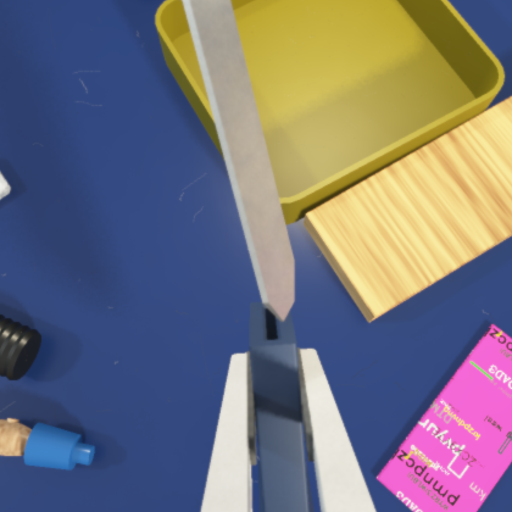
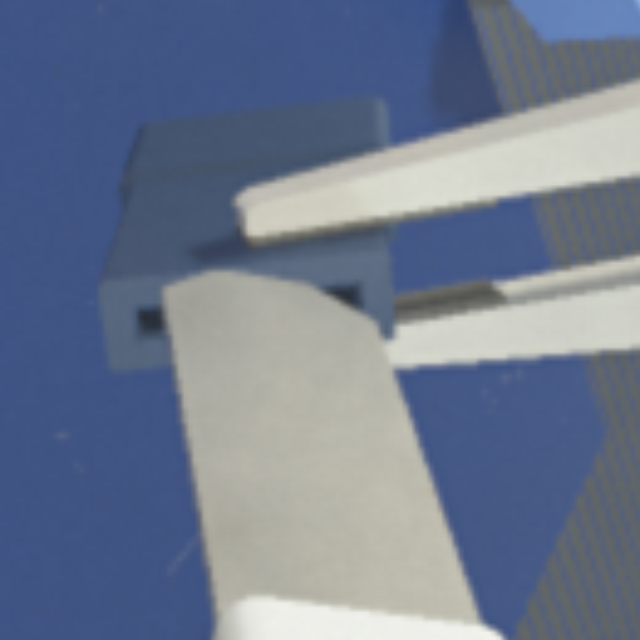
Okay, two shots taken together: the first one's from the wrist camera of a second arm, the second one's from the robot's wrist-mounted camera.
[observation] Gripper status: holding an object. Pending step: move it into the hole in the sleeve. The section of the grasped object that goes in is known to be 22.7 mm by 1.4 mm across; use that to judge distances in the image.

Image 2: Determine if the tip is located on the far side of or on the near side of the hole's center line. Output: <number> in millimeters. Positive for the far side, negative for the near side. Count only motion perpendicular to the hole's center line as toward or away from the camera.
-4.5
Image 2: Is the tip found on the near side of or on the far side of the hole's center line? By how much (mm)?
4.5 mm to the near side
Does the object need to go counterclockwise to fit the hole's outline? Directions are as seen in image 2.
Yes
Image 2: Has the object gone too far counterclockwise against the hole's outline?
No
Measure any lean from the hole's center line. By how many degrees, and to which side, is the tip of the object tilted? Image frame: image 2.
9° to the left
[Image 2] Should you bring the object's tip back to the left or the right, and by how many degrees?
The right, 9°
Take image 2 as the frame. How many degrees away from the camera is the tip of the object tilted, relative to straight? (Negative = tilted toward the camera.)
-8°
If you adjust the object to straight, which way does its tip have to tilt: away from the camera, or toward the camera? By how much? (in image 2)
Away from the camera, 8 degrees
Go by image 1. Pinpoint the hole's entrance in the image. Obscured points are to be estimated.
(270, 320)
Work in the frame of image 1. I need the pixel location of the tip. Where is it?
(287, 311)
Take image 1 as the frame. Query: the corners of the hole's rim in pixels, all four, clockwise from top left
(264, 306), (274, 305), (278, 338), (266, 339)
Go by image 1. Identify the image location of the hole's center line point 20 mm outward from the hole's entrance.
(264, 239)
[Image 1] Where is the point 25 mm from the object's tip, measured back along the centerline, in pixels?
(262, 211)
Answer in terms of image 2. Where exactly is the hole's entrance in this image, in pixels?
(247, 311)
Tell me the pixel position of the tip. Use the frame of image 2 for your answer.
(261, 279)
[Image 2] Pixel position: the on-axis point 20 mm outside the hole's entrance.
(240, 368)
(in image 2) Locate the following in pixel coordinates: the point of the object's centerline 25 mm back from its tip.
(288, 384)
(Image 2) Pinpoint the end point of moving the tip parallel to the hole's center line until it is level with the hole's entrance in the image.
(261, 272)
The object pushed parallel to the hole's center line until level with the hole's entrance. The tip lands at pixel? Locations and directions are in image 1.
(288, 322)
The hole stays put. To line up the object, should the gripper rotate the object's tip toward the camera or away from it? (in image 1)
Rotate the tip 7° toward the camera.
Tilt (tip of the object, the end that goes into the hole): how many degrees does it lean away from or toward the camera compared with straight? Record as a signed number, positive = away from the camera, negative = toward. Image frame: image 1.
7°
